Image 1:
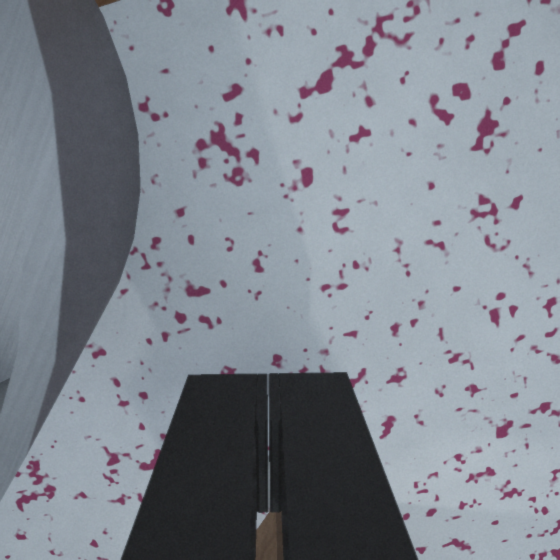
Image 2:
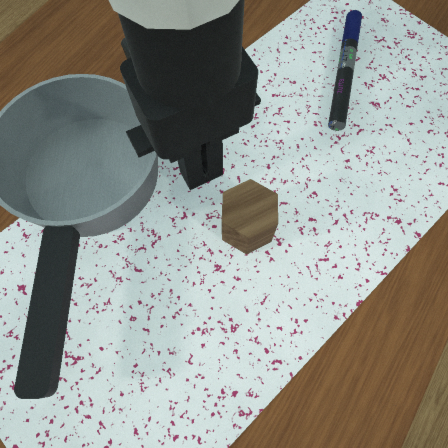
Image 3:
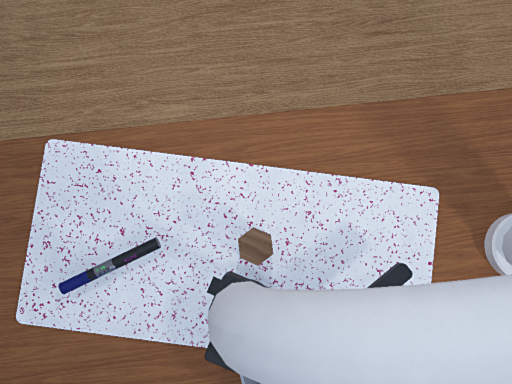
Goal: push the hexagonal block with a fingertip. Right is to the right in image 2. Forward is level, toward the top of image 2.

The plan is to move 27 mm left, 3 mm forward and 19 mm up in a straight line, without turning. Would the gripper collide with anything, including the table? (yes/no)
yes
